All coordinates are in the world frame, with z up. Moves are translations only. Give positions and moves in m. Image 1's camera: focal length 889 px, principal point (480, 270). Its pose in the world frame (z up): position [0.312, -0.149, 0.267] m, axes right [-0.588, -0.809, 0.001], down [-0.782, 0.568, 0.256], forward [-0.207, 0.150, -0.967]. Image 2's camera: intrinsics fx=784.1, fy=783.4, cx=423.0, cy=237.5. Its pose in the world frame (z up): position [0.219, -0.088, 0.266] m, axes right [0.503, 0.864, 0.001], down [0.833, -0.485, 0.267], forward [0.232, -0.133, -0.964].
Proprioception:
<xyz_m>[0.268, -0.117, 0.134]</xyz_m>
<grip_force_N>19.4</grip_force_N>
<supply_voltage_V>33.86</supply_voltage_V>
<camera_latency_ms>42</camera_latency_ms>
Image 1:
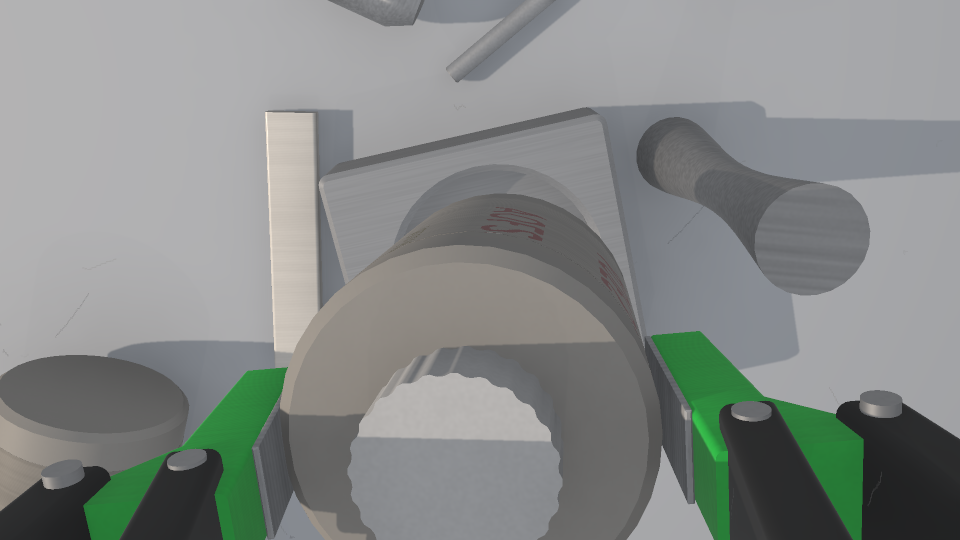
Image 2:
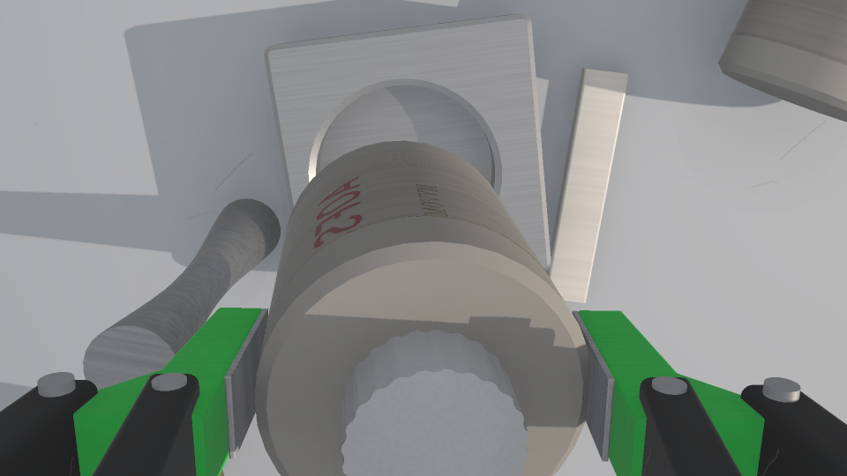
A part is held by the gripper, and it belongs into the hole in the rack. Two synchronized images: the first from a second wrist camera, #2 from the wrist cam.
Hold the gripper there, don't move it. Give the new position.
[0.268, -0.117, 0.134]
